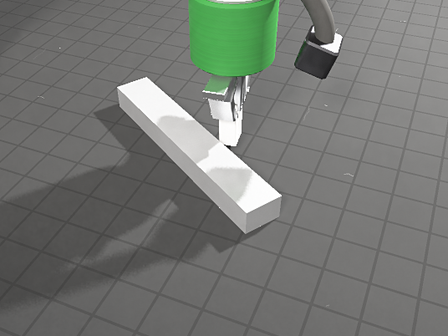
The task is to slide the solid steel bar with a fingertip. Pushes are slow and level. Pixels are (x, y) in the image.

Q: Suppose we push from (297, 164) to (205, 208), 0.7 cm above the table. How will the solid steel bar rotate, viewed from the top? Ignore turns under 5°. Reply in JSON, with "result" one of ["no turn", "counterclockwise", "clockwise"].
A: {"result": "clockwise"}

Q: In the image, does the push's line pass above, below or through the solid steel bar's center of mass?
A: Below it

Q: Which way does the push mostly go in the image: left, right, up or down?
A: left
